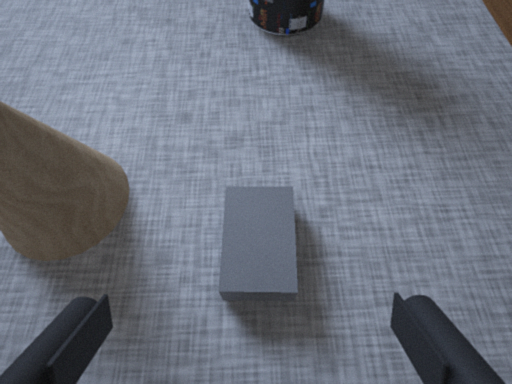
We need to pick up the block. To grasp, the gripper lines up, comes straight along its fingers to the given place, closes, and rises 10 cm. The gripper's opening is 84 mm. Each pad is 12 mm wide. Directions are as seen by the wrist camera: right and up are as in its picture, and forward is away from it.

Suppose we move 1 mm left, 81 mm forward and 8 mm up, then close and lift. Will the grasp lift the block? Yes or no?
Yes

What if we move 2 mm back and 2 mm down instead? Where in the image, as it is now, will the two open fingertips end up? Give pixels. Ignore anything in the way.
(108, 319) and (393, 318)

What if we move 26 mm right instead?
(197, 310) and (479, 309)
